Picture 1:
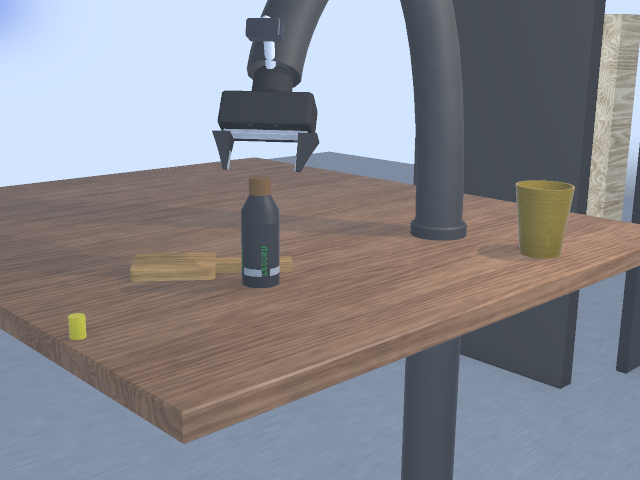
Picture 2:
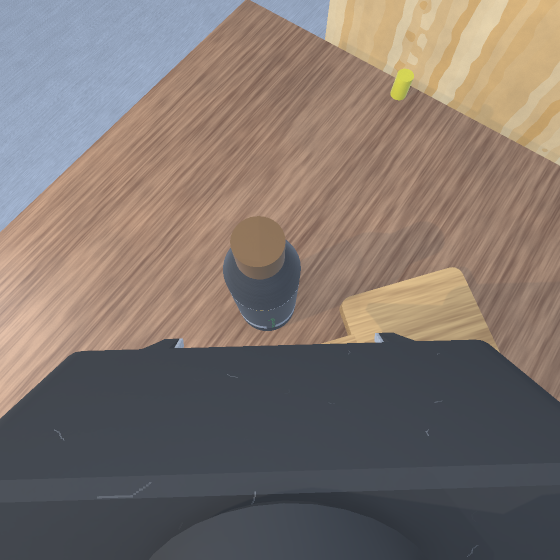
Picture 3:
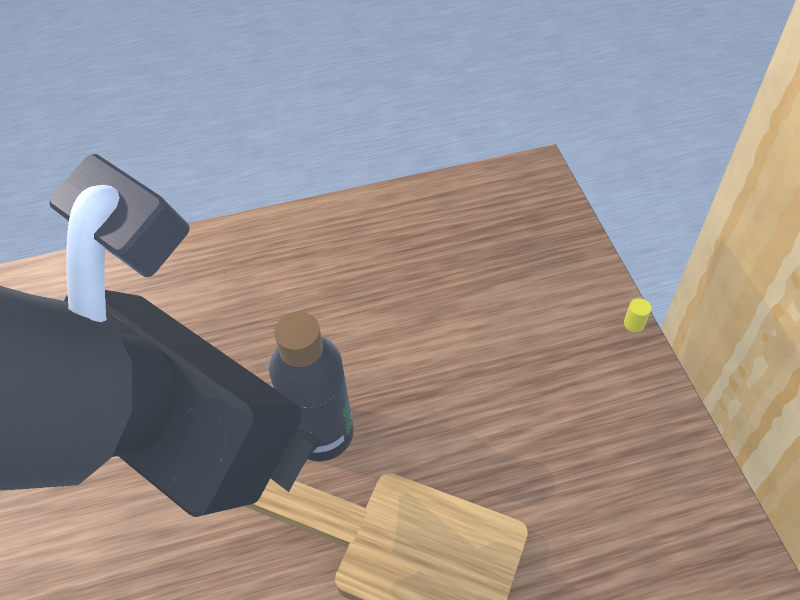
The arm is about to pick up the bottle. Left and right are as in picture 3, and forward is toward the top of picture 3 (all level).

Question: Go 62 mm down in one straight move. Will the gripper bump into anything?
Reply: No
